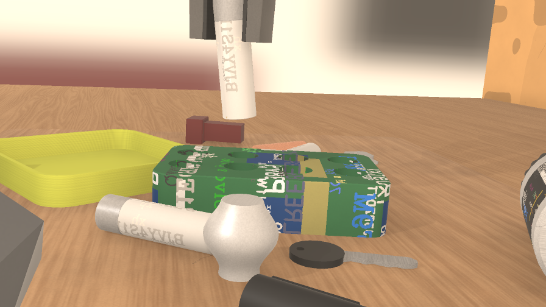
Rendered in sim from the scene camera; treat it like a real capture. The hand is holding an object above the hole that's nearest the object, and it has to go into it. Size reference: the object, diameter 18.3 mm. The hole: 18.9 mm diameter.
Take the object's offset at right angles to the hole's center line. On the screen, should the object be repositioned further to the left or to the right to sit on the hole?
It should be repositioned further to the right.
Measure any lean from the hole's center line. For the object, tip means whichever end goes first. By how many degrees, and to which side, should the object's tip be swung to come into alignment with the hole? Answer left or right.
7 degrees, left
